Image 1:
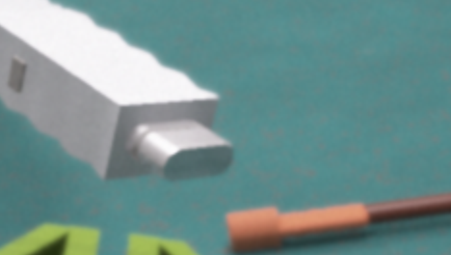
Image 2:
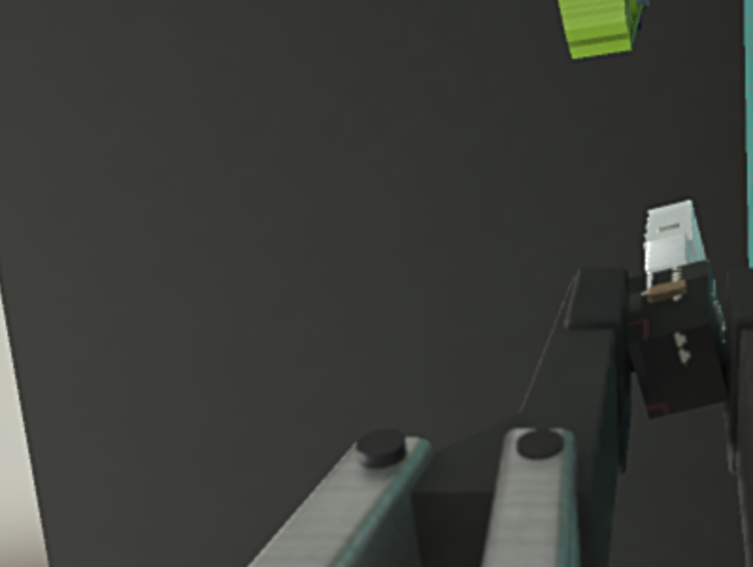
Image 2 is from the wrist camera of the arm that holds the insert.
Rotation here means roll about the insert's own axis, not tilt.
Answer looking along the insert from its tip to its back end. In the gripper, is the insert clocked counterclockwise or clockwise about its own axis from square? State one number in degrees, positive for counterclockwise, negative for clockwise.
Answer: -15

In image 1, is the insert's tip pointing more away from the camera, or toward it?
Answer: Toward

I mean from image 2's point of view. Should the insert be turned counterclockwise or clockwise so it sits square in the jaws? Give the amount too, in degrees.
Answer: 15 degrees clockwise

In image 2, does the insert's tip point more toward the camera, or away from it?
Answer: Away

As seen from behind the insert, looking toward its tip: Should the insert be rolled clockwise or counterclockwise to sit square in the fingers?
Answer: Clockwise
